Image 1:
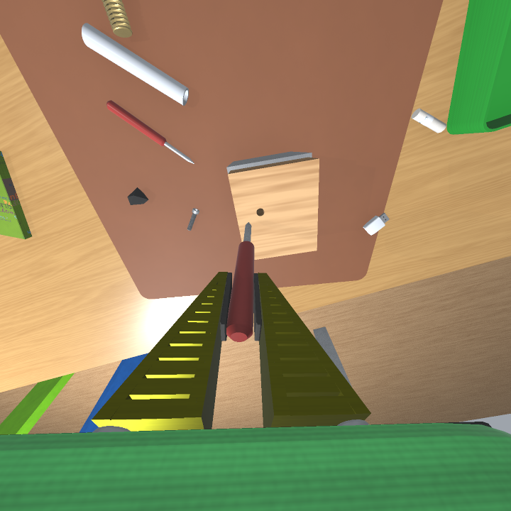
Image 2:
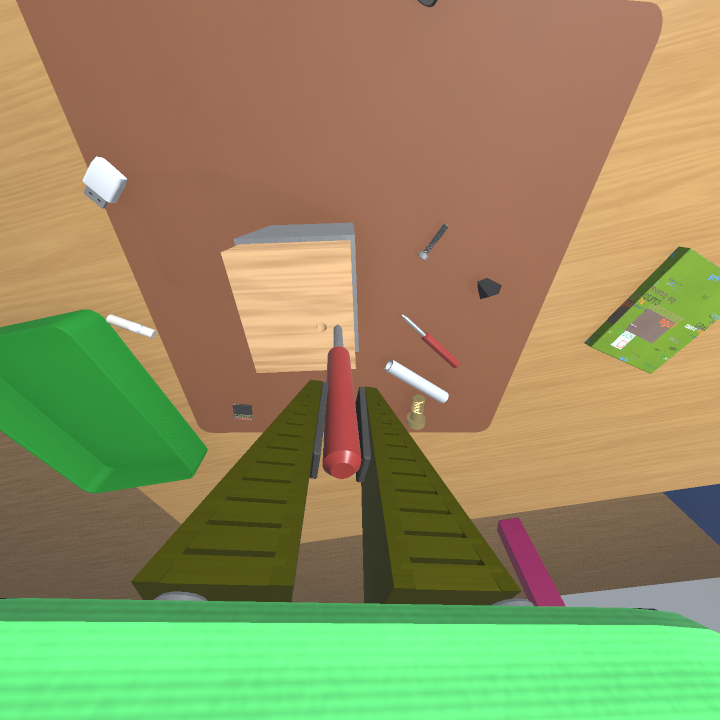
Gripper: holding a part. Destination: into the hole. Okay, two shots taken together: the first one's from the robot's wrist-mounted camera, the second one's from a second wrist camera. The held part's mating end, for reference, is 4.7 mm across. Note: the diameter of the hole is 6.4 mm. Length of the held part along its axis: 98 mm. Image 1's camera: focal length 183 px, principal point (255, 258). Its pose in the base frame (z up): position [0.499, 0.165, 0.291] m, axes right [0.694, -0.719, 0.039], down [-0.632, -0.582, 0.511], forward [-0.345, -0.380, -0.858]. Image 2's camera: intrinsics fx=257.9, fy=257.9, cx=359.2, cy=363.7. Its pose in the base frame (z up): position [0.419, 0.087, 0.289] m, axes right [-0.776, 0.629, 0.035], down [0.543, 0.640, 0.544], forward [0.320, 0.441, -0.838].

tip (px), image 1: (248, 222)
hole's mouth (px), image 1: (260, 212)
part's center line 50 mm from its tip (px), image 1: (245, 258)
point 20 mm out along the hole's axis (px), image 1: (262, 220)
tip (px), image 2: (337, 324)
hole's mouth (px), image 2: (321, 327)
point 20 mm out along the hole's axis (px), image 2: (318, 342)
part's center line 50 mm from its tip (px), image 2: (339, 369)
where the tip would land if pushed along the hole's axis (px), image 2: (338, 319)
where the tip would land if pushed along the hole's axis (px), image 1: (248, 219)

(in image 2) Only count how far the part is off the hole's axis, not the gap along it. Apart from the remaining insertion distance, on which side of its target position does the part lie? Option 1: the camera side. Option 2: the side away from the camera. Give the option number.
1

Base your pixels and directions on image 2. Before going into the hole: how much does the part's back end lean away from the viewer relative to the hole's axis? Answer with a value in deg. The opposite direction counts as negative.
-4

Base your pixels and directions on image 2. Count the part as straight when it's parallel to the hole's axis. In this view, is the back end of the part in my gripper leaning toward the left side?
No

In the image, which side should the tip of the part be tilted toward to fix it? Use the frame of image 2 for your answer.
Right
